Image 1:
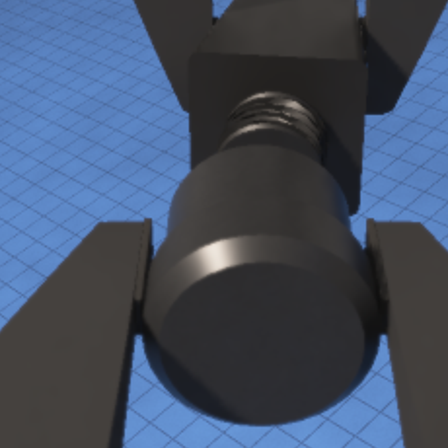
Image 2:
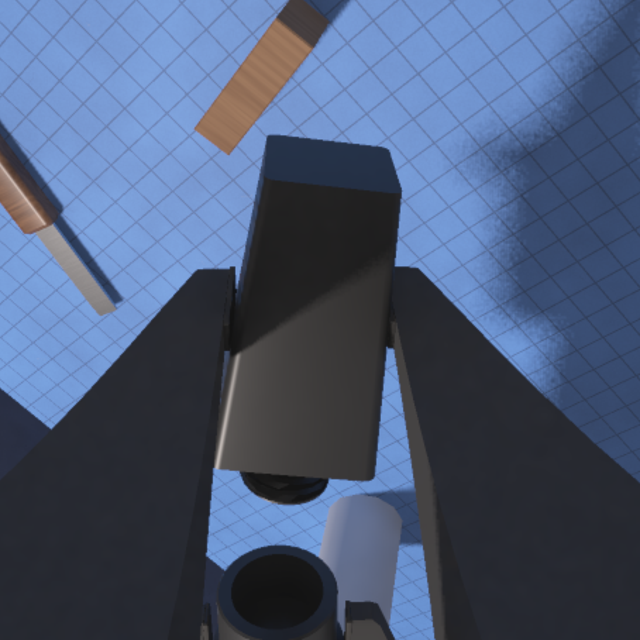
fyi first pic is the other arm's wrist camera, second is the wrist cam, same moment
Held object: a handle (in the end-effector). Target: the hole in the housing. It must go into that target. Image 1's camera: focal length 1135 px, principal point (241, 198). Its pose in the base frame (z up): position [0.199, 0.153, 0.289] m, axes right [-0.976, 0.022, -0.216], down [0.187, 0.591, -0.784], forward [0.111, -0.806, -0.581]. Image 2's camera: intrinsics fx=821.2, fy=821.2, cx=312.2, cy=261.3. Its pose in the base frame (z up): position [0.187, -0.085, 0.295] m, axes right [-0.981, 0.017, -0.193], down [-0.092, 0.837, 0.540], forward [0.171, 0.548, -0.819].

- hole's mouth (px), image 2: (277, 589)
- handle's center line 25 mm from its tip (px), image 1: (284, 98)
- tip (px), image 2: (284, 475)
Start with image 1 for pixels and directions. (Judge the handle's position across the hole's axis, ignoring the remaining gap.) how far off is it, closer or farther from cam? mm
farther, 5.6 mm
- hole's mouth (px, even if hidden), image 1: (258, 223)
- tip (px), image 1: (267, 174)
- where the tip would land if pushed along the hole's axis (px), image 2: (286, 565)
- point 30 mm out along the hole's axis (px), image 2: (274, 460)
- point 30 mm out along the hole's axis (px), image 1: (255, 112)
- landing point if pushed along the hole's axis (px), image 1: (271, 261)
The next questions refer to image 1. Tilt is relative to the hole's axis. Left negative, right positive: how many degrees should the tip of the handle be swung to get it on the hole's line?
7°
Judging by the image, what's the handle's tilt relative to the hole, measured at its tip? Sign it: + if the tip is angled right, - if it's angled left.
-7°
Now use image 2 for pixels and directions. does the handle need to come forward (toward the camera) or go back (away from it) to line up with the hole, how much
forward, 5.5 mm
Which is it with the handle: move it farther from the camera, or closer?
Move it closer to the camera, 5.5 mm.
